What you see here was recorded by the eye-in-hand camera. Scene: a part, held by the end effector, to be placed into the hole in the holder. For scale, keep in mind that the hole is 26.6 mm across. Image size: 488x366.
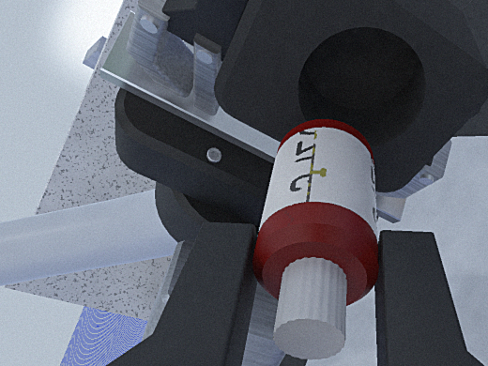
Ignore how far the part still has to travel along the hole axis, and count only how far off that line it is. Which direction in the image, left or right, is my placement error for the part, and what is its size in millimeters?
Left, 7.2 mm
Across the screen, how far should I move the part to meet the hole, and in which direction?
7.2 mm to the right
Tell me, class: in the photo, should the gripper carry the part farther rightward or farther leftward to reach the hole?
It should carry it farther rightward.
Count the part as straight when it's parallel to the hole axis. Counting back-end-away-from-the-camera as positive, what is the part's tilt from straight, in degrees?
-3 degrees
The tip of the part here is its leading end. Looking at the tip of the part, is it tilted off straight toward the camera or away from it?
Away
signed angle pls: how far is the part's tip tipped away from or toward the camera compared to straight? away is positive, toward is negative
+3°
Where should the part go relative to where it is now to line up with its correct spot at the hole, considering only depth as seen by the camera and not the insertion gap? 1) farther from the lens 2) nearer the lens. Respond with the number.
2
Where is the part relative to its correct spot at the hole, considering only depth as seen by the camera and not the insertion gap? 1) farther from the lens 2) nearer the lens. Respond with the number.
1
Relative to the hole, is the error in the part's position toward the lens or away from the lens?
Away from the lens
